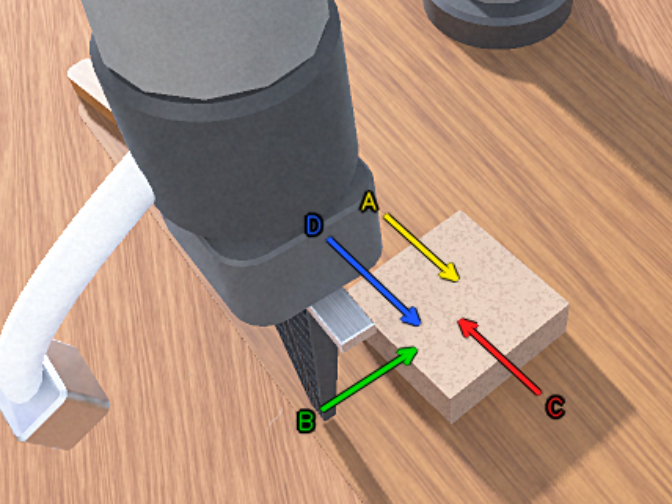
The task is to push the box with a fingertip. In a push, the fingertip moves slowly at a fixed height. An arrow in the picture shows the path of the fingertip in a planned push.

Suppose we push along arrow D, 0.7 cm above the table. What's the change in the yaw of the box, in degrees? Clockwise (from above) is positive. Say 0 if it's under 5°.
-18
